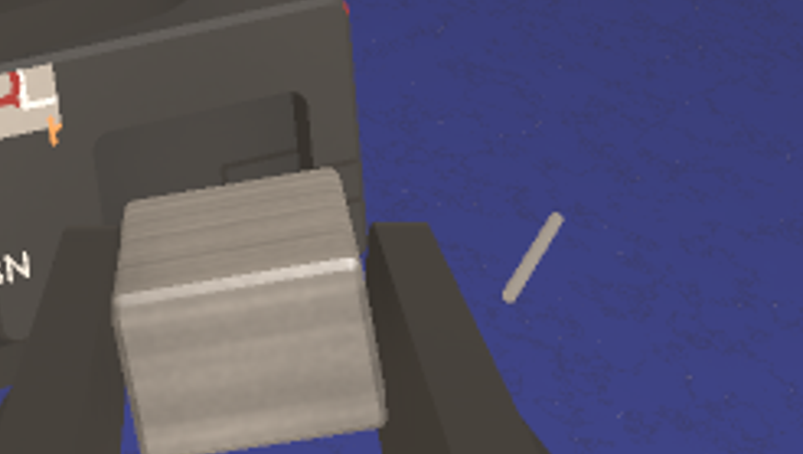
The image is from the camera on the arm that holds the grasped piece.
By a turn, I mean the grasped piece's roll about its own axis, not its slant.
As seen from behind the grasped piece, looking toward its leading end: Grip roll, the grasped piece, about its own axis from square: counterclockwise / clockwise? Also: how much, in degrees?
counterclockwise, 9 deg
